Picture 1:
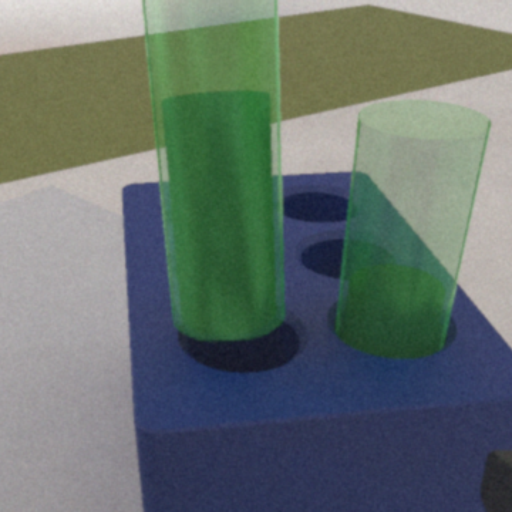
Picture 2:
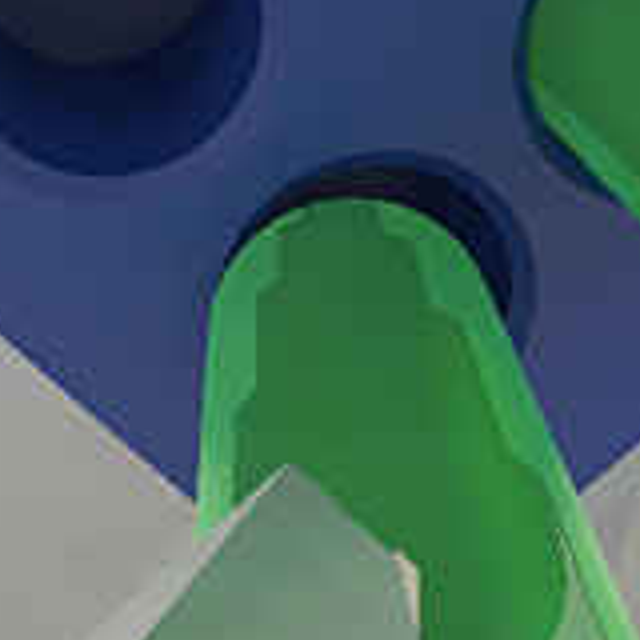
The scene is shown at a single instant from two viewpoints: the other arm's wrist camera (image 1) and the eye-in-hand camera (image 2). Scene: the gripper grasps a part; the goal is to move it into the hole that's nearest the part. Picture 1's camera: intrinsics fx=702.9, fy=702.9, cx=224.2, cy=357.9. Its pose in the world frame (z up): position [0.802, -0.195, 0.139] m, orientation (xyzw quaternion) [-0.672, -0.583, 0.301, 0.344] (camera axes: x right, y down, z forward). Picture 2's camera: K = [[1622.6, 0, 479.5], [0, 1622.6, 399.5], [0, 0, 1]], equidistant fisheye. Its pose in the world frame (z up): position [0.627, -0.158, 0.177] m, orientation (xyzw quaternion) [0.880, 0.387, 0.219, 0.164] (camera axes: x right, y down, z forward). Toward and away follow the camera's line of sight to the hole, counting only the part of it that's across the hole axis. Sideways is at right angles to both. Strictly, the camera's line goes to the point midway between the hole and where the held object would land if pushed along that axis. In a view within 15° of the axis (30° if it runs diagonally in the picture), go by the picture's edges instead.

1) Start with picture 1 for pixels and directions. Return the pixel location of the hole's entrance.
(242, 333)
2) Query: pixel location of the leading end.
(229, 321)
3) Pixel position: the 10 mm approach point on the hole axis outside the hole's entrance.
(243, 291)
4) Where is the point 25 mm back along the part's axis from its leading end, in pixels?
(221, 198)
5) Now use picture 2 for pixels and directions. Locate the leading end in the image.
(351, 332)
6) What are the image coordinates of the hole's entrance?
(378, 306)
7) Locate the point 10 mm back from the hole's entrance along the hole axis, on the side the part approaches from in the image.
(406, 360)
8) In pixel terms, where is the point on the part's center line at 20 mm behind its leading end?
(368, 431)
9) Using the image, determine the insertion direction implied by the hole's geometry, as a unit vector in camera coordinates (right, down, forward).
[-0.26, -0.46, 0.85]
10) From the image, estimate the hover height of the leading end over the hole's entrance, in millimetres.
3 mm
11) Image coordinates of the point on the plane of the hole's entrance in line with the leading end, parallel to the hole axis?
(345, 319)
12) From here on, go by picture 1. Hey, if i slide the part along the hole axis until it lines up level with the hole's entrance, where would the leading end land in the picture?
(229, 331)
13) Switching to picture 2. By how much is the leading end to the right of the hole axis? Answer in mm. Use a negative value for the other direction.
-3
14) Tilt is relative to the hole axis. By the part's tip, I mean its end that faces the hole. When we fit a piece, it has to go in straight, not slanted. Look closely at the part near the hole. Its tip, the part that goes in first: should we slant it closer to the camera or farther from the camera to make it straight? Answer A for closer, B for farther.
A
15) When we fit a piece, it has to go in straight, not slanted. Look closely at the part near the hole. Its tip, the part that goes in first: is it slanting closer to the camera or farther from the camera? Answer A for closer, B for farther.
B
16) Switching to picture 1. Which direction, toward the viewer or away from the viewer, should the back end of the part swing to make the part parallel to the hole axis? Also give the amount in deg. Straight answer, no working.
toward, 9°
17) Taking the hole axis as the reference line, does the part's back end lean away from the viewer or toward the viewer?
away
